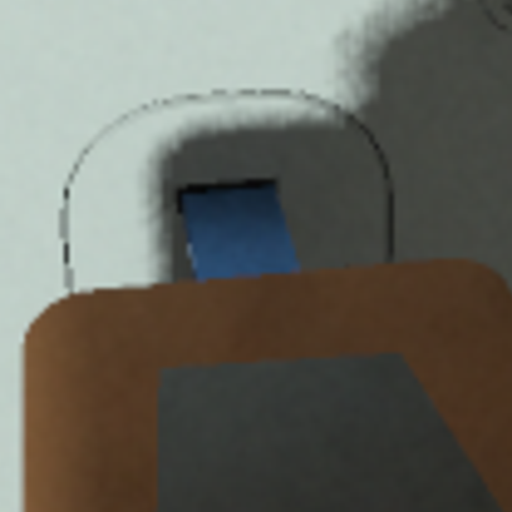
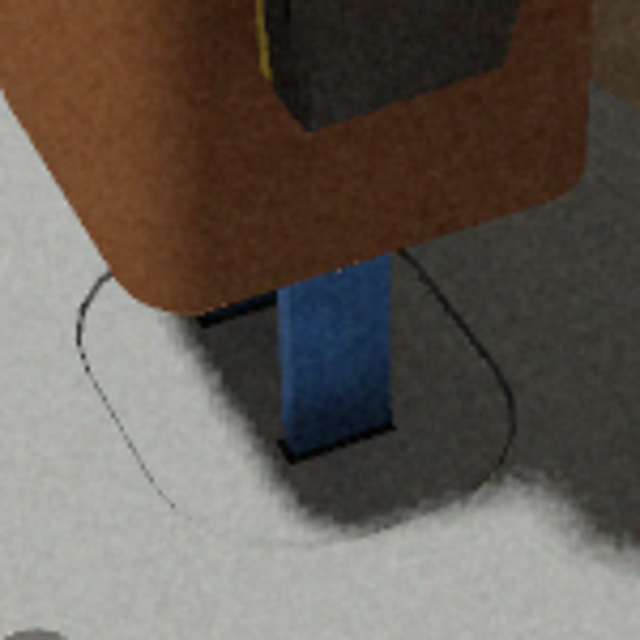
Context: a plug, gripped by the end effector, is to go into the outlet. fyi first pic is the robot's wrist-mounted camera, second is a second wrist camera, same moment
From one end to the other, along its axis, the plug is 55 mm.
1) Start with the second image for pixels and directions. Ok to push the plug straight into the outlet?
Yes. It's lined up and straight, so push it straight in.
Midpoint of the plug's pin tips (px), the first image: (231,277)
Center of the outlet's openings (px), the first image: (230,275)
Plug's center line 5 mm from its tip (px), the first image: (241,319)
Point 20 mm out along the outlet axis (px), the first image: (273,469)
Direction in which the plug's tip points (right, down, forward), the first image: [-0.04, -0.43, 0.90]
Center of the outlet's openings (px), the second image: (289,367)
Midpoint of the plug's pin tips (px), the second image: (291,365)
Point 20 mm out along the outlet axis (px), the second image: (280,108)
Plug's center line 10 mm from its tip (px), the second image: (286,240)
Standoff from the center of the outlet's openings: 0.2 mm
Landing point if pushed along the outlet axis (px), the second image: (291,367)
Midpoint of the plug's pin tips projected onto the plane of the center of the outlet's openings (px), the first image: (231,275)
